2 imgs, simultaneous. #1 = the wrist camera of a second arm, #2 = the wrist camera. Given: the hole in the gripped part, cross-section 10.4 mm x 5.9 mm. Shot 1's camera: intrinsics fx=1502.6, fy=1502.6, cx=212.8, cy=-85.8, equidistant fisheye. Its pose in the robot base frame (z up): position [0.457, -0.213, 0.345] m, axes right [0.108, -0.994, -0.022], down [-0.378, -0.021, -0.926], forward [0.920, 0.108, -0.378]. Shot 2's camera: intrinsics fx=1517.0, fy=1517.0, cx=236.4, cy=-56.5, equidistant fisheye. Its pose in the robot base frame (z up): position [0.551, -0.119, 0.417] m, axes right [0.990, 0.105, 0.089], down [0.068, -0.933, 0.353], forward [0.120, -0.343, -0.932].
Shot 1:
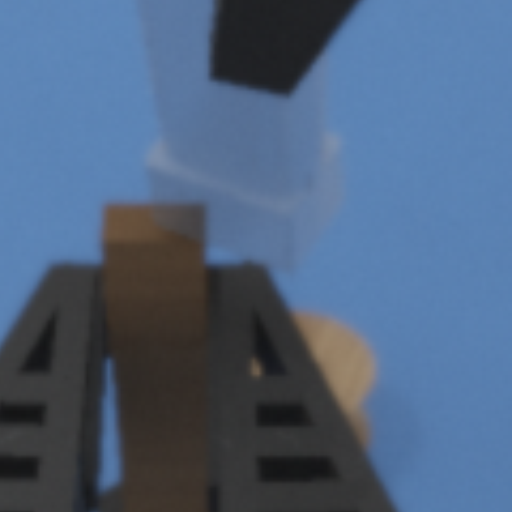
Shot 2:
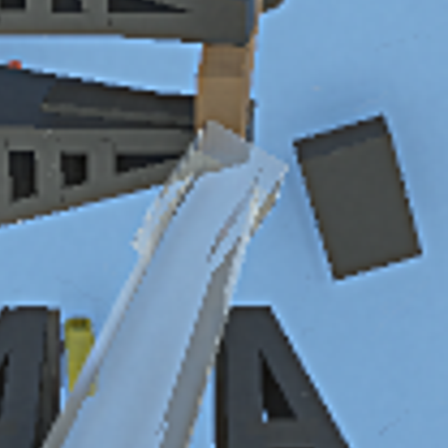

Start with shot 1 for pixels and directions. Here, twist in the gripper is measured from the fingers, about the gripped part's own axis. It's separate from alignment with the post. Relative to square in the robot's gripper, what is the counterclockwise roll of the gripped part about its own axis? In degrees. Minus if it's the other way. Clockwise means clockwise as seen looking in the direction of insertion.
-30
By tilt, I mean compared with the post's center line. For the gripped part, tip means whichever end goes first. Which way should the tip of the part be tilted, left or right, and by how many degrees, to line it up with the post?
Left, 4 degrees
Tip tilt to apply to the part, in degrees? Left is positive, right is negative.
+4°
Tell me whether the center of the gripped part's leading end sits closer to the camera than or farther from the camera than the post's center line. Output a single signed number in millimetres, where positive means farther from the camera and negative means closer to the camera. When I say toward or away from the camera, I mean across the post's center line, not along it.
-0.5
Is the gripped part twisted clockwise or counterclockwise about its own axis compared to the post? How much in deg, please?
Clockwise, 30°
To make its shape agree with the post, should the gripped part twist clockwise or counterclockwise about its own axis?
Counterclockwise
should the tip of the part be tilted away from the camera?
no
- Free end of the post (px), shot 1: (154, 221)
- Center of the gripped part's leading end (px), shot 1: (248, 212)
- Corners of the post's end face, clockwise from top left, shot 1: (103, 202), (206, 202), (206, 240), (100, 240)
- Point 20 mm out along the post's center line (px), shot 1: (146, 46)
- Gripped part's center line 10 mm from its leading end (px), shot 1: (241, 136)
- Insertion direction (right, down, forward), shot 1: [0.01, 0.86, 0.51]
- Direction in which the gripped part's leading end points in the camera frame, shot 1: [0.07, 0.80, 0.60]
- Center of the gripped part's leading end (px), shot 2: (216, 189)
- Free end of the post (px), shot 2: (219, 115)
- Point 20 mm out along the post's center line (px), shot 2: (205, 210)
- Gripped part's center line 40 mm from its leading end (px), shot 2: (137, 388)
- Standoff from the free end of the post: 1.3 mm
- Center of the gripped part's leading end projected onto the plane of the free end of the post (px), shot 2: (217, 183)
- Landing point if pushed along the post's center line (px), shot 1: (248, 223)
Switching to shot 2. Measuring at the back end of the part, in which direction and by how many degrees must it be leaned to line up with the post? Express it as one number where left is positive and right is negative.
-6°
